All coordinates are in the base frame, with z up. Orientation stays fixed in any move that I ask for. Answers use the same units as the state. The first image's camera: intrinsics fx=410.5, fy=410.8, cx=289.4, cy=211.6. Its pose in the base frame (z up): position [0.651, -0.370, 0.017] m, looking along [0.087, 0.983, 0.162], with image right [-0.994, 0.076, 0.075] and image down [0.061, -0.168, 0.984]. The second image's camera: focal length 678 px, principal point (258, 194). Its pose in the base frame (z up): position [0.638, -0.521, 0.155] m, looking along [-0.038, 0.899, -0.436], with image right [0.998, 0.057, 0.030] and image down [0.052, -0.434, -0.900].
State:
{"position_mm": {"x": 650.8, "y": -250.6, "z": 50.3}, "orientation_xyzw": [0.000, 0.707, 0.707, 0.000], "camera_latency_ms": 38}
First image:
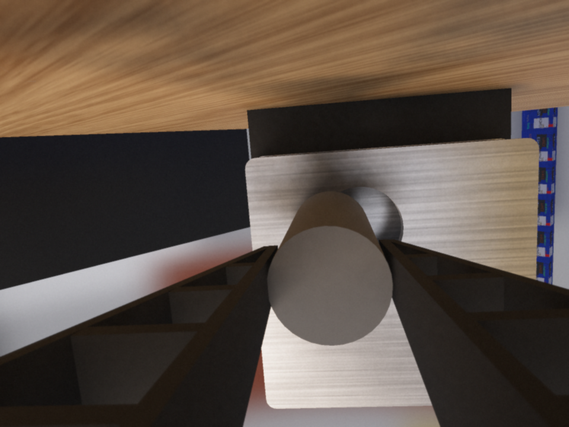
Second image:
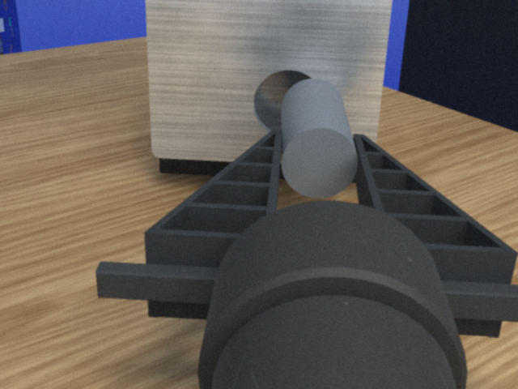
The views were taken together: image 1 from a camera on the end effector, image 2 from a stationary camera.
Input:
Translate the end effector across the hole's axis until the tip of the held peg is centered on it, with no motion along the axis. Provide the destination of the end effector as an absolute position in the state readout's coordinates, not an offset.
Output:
{"x": 639.3, "y": -250.6, "z": 51.5}

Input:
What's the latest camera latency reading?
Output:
38 ms

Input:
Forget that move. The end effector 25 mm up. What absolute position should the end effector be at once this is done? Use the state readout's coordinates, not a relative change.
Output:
{"x": 650.8, "y": -250.6, "z": 75.3}
